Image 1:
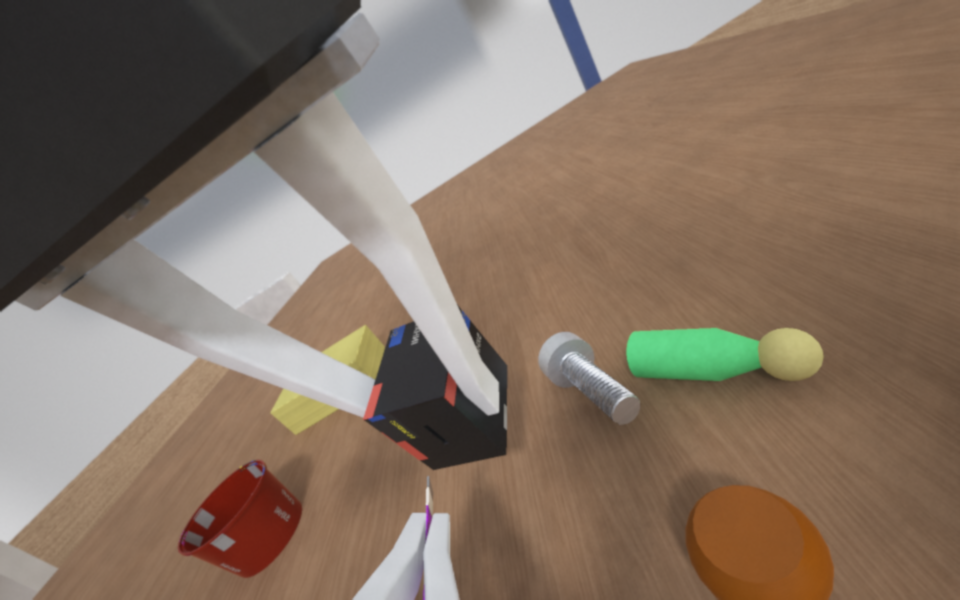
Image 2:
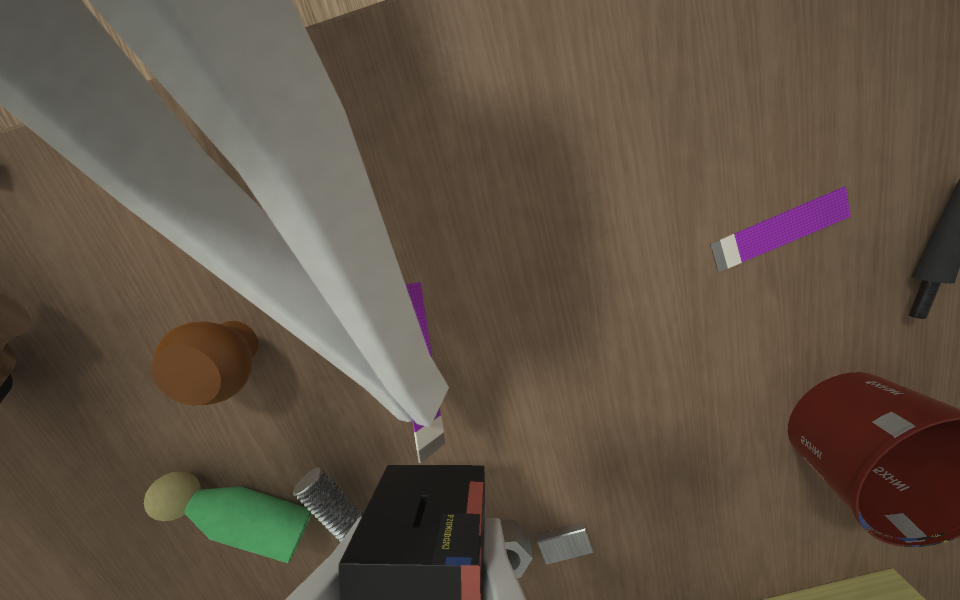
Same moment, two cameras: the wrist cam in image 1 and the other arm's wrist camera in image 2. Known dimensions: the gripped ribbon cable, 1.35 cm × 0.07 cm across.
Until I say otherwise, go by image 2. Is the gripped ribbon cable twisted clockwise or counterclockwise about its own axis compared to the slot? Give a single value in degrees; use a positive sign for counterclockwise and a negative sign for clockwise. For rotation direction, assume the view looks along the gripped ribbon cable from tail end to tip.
-28
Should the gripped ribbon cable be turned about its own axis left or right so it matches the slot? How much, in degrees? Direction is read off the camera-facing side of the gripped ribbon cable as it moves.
right, 28°
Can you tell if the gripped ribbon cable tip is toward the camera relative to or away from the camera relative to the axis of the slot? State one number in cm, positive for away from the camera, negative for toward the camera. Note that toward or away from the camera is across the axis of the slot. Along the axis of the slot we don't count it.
0.46
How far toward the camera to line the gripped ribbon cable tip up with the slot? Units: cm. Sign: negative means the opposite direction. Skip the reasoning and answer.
0.46
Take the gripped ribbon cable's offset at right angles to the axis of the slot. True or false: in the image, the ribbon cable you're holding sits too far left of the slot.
False
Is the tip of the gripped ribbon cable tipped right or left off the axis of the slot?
right
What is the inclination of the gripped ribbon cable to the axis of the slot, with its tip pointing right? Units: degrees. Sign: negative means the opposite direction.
6
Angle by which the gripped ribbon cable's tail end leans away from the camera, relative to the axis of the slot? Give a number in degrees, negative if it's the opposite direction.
4
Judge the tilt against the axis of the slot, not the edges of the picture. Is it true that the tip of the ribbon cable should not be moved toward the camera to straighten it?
Yes
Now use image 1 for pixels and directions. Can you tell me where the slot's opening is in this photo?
(436, 435)
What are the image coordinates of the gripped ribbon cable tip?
(430, 484)
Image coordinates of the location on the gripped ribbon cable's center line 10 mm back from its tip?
(429, 512)
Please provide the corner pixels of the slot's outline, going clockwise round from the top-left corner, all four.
(423, 426), (427, 425), (448, 442), (444, 443)
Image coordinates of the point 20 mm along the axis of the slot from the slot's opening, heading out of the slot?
(428, 486)
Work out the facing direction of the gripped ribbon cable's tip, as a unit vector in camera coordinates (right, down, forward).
[-0.07, -0.66, 0.75]
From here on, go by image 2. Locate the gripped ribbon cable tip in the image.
(432, 452)
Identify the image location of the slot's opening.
(420, 510)
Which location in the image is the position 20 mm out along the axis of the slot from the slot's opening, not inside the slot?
(418, 451)
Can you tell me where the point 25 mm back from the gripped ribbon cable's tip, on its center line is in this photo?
(421, 378)
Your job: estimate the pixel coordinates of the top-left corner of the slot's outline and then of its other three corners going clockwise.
(421, 495), (427, 495), (419, 526), (412, 526)
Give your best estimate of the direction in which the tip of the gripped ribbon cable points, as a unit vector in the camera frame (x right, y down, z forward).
[0.14, 0.99, 0.09]
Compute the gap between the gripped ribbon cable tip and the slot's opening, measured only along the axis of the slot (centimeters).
1.66 cm
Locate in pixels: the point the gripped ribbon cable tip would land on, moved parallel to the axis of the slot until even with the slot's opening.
(434, 499)
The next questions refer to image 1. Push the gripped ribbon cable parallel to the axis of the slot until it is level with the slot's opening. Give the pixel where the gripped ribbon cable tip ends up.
(436, 442)
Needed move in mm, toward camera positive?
6.5 mm
